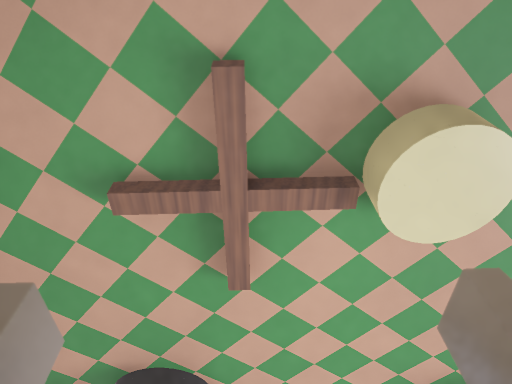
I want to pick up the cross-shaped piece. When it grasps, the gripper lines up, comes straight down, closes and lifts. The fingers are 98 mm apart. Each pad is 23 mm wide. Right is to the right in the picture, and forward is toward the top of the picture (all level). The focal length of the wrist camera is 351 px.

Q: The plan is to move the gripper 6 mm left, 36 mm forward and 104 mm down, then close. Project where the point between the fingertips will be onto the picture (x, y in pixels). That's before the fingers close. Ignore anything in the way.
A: [232, 56]

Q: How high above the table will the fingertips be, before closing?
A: 5 mm

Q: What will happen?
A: It's held firmly, and lifts cleanly.

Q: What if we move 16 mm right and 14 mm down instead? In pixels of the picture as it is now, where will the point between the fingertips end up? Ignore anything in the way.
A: [307, 264]

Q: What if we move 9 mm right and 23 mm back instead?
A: [284, 358]

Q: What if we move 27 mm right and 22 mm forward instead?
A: [376, 238]
